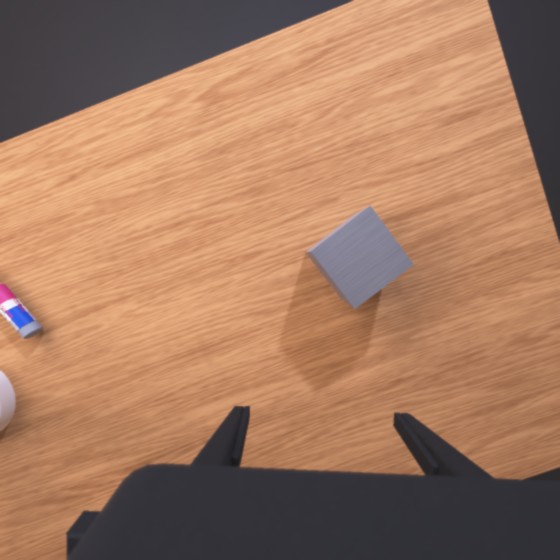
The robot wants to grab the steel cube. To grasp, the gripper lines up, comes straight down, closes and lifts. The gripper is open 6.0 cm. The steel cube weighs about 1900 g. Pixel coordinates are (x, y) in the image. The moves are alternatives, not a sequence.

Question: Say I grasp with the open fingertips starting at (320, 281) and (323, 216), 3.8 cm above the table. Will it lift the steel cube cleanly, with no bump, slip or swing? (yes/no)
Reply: no

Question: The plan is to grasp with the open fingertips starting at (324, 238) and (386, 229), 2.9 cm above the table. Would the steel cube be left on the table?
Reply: Yes.
